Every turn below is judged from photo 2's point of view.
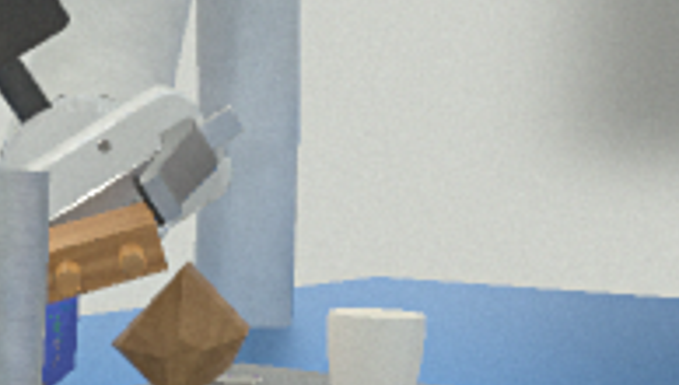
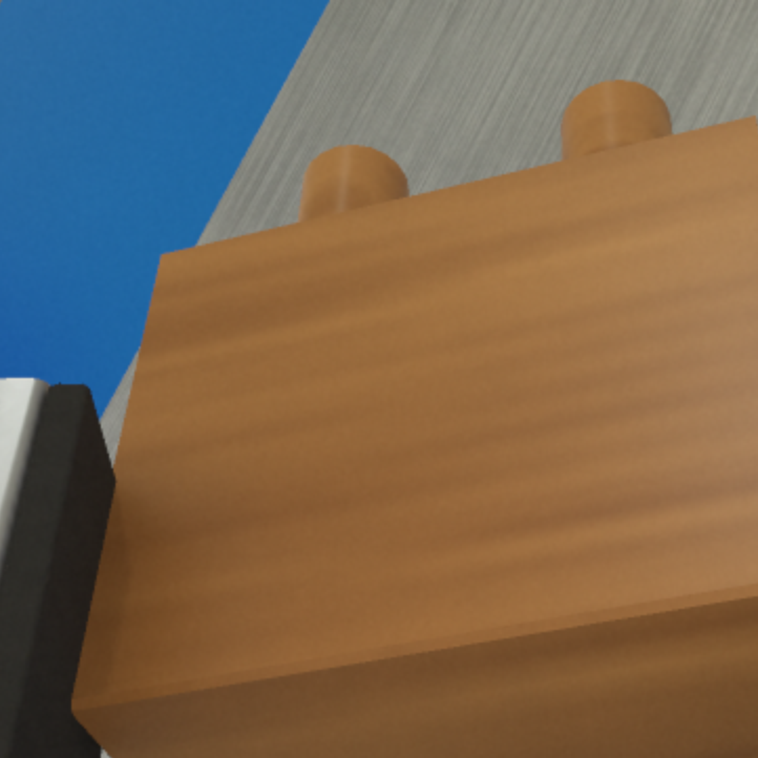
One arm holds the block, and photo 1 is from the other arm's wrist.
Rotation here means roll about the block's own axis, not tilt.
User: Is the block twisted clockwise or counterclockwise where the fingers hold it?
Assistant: Counterclockwise
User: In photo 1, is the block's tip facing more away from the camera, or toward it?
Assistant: Toward
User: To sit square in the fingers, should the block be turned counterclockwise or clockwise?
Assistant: Clockwise
